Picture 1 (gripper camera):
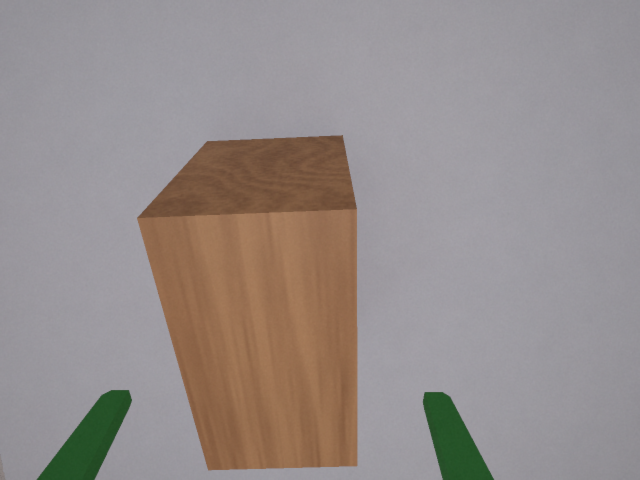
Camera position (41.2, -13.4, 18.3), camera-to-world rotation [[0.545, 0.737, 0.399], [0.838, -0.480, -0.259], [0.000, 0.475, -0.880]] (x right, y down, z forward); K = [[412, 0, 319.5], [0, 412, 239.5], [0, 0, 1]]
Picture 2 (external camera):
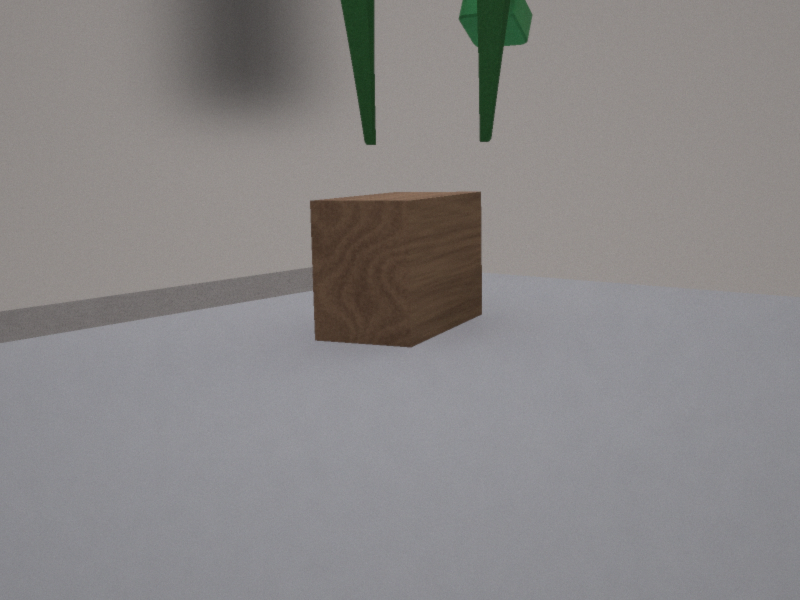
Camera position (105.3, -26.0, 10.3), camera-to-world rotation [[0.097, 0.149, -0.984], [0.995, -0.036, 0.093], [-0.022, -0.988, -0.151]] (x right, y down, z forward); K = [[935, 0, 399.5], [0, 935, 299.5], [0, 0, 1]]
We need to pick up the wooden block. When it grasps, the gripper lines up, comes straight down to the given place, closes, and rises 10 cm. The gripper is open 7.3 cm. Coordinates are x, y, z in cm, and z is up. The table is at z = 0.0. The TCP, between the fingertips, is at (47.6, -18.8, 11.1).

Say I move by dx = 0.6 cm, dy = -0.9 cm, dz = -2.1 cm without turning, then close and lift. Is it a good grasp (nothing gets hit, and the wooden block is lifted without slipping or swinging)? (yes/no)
no

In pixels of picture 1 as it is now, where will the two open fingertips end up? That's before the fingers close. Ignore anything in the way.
(150, 362) and (389, 363)

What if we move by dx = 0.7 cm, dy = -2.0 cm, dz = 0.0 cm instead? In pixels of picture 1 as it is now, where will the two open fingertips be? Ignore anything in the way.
(95, 440) and (367, 441)
